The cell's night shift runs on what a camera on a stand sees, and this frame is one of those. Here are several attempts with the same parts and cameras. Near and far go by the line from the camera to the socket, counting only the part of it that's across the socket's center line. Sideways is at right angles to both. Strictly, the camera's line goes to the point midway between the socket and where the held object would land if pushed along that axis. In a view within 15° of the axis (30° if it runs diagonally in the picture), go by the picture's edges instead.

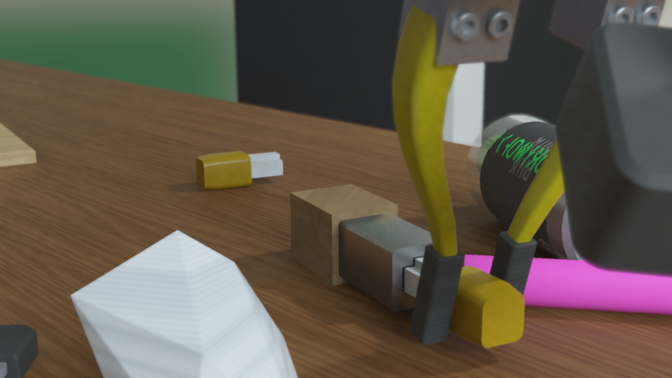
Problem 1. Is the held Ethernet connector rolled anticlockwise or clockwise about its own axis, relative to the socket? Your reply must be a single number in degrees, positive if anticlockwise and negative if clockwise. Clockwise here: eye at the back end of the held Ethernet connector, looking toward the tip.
0

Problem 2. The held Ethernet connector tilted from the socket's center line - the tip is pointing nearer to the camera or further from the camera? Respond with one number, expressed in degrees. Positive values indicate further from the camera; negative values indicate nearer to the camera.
0

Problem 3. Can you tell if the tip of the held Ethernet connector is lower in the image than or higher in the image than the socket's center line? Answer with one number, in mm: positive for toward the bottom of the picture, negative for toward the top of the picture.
0
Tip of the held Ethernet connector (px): (422, 276)
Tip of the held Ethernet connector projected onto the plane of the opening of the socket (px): (421, 275)

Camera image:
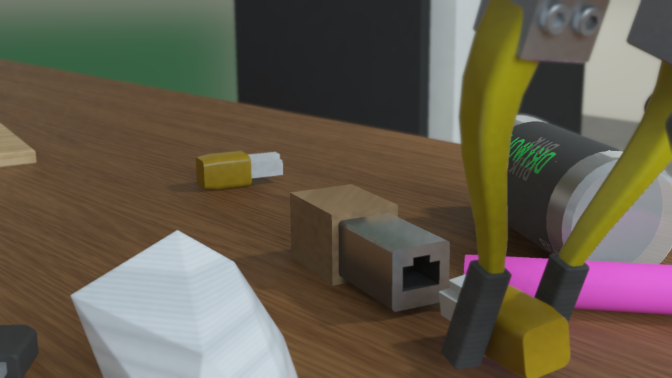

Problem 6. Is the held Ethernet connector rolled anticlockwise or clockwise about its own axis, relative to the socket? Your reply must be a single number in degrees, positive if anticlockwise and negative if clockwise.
+8

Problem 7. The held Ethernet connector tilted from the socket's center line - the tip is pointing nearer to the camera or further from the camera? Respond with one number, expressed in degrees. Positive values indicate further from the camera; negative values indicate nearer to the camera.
+1

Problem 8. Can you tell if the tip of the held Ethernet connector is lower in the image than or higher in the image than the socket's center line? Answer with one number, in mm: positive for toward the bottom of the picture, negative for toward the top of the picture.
0
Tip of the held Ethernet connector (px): (458, 296)
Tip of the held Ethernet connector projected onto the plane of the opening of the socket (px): (421, 275)

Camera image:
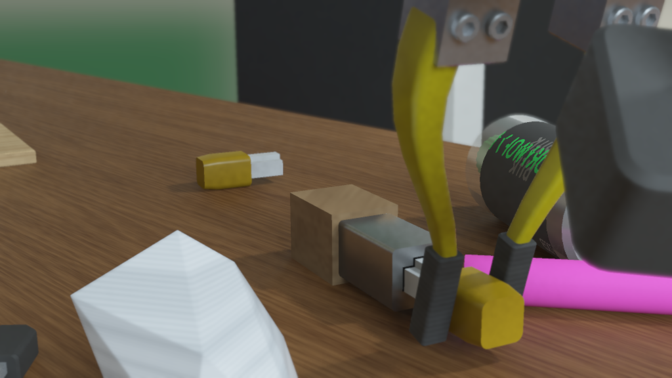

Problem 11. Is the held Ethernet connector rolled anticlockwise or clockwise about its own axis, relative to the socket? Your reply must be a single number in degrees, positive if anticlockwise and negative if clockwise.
0

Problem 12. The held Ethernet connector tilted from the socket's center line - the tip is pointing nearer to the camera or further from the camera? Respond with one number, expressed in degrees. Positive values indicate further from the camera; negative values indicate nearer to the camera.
0

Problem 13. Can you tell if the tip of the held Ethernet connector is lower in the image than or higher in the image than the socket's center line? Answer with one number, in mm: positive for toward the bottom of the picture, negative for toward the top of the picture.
0
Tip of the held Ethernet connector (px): (421, 276)
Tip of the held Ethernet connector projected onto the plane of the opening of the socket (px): (421, 276)

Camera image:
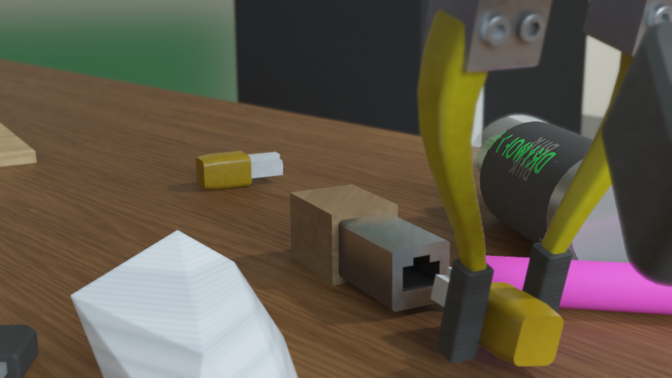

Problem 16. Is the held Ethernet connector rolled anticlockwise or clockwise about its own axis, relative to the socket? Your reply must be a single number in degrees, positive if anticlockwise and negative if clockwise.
-12

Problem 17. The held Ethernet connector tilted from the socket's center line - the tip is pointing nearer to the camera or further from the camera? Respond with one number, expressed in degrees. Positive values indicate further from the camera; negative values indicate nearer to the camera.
-1

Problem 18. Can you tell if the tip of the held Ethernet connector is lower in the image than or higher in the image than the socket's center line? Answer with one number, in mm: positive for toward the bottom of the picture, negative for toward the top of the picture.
-1
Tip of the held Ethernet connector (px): (450, 286)
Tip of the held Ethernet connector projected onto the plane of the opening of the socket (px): (425, 273)

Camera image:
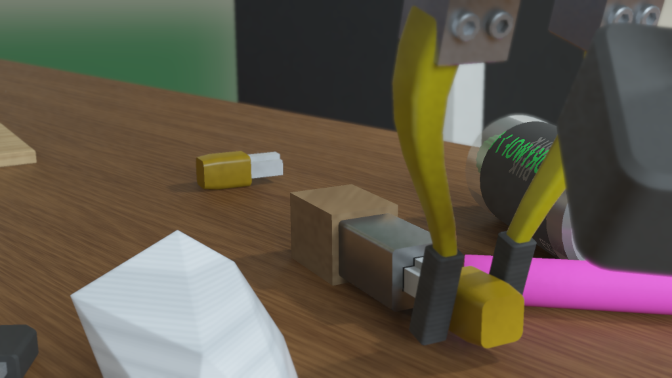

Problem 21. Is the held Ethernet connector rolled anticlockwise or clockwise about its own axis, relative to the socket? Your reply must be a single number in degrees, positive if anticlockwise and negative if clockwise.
0

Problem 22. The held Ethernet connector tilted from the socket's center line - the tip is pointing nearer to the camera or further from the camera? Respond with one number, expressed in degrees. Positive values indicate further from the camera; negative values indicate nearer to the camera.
0

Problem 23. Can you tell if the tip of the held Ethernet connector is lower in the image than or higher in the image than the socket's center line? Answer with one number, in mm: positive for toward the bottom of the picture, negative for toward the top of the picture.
0
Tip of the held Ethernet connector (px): (421, 276)
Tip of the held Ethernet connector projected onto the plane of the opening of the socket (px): (421, 275)

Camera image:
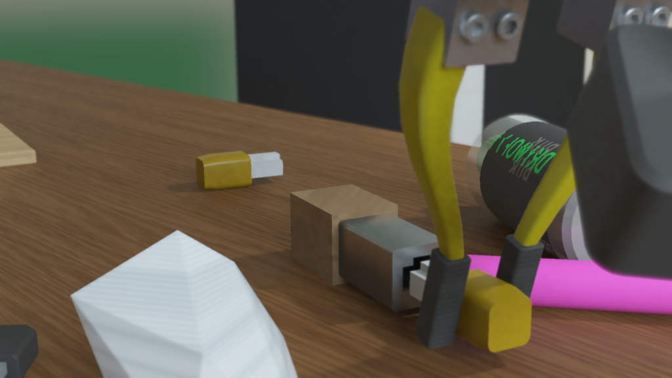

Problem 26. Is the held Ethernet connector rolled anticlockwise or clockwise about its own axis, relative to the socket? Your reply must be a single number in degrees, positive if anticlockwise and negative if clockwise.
0
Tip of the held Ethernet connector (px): (427, 279)
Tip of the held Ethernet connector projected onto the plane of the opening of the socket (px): (421, 276)

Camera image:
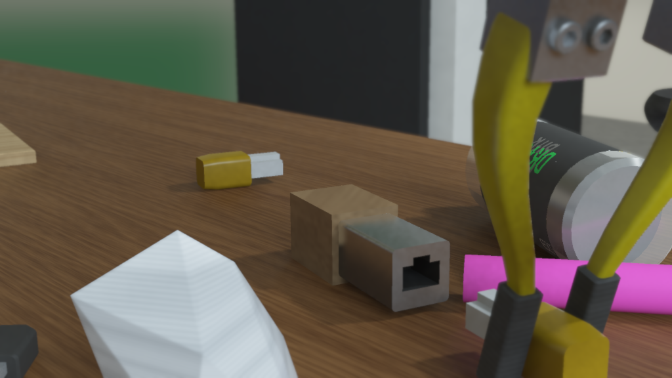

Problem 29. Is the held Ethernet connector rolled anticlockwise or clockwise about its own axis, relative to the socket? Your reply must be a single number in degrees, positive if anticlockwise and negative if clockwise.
0

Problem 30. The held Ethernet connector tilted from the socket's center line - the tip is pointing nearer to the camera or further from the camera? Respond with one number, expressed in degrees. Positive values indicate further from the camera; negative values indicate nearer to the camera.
0

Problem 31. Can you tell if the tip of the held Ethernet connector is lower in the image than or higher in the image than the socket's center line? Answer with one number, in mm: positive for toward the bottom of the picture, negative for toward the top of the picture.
0
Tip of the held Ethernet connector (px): (484, 311)
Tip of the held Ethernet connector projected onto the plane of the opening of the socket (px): (421, 275)

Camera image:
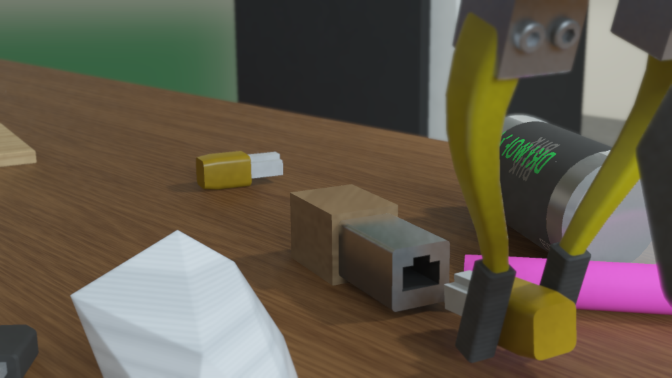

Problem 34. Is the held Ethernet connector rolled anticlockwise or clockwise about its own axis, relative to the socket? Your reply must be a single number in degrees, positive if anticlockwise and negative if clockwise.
+2

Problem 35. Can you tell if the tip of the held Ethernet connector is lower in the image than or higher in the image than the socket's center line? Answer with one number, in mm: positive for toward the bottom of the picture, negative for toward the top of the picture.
-2
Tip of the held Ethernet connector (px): (462, 291)
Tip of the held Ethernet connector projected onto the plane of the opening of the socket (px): (431, 275)
